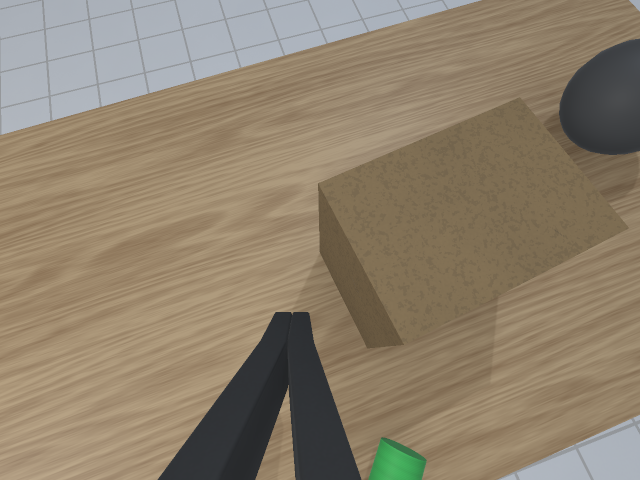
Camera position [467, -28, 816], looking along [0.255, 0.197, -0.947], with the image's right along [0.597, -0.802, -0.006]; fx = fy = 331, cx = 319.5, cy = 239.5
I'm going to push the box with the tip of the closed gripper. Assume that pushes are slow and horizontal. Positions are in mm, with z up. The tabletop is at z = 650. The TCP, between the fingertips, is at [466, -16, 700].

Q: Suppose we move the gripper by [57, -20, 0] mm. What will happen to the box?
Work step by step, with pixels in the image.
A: The push goes from [292, 334] to [430, 240].
In the image, it goes mostly right.
The center of mass is at [430, 243]. Projected to the push's height, it's at [441, 233].
The push's line passes through the center of mass.
Pushing right, through the center of mass, slides it with almost no turn.
Answer: It slides along with almost no turn.

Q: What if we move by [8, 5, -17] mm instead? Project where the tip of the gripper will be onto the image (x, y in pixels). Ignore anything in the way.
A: [299, 311]

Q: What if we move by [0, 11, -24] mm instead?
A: [276, 320]

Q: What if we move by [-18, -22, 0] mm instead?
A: [312, 427]

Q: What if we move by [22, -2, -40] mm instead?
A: [332, 303]
